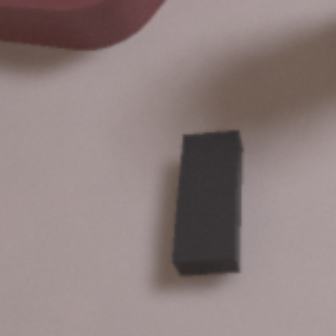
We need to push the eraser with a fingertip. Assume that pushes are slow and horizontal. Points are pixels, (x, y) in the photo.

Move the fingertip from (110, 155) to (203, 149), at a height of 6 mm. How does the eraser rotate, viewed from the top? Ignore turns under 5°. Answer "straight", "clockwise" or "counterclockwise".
clockwise
